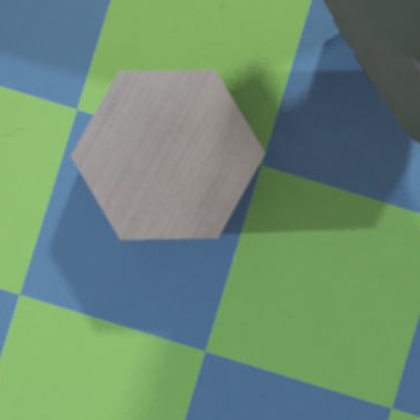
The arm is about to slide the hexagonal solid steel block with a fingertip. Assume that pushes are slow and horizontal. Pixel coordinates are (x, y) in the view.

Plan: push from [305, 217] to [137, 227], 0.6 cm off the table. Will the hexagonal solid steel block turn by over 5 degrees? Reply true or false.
true

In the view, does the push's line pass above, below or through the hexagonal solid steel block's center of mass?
Below it

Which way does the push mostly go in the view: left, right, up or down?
left
